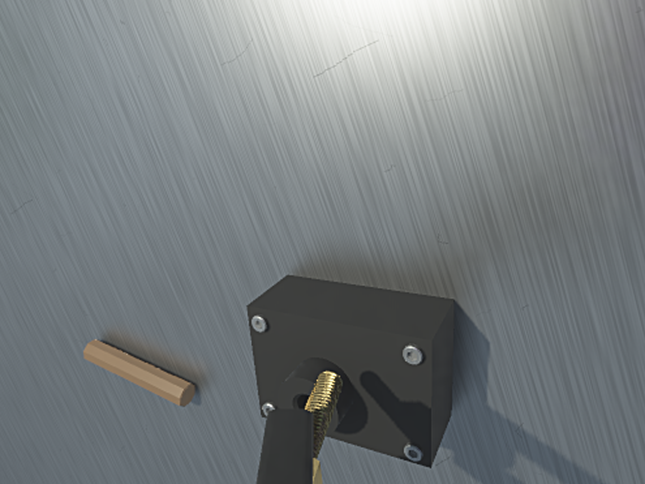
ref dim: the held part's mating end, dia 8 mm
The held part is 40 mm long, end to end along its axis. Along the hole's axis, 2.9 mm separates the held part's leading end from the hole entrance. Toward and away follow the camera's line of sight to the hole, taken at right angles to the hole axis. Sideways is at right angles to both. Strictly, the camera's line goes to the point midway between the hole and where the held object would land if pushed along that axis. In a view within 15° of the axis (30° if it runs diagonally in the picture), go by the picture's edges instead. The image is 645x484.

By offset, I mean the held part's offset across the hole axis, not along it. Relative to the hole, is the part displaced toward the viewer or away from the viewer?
Toward the viewer
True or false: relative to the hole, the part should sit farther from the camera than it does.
True
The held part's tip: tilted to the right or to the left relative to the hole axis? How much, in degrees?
Left, 11°
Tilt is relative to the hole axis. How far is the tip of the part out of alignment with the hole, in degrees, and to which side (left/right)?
11 degrees, left
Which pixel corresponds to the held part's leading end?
[330, 381]
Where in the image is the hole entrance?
[306, 408]
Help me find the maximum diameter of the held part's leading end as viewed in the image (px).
26 px
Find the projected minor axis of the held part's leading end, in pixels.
19 px
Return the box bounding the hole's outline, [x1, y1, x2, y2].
[295, 396, 318, 419]
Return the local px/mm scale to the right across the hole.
3.1
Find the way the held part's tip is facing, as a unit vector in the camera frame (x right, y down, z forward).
[0.27, -0.41, 0.87]
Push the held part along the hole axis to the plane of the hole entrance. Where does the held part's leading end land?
[334, 376]
